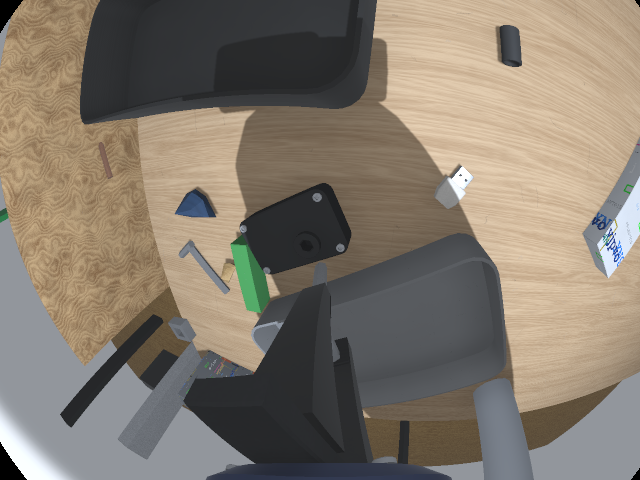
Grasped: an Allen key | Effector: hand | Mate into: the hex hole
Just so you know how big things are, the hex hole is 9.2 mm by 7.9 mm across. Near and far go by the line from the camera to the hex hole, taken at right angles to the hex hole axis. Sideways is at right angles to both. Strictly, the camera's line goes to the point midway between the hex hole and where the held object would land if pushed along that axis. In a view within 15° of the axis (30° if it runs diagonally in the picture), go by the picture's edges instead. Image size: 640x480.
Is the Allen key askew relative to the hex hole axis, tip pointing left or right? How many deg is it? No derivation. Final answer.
7° left

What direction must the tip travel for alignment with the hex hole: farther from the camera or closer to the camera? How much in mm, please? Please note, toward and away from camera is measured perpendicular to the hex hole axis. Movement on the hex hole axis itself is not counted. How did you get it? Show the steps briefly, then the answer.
Tip at [321, 267], hex hole at [306, 246]
Gap along the axis ≈ 6.1 mm
Pushed straight in, it lands at [323, 262]
Its miss has a component of 5.9 px farther from the camera
Scale that way ≈ 1.23 px/mm
Offset = 5.9 / 1.23 = 4.8 mm
=> 4.8 mm closer

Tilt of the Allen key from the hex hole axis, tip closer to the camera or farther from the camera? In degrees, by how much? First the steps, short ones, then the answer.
Tip at [321, 267]
20 mm back along its center line: [320, 280]
If it were straight, that would be at [313, 283]
The difference has a component of 5.7 px closer to the camera
At about 1.31 px/mm, that's 5.7 / 1.31 = 4.4 mm
Its rear end leans asin(4.4 / 20) = 13° that way, so its tip points farther from the camera
=> 13° farther

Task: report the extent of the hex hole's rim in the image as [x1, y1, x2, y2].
[300, 240, 312, 252]

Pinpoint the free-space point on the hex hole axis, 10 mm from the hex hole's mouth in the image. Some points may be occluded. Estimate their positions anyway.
[301, 253]

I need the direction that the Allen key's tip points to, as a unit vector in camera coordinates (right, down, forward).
[0.00, -0.28, 0.96]
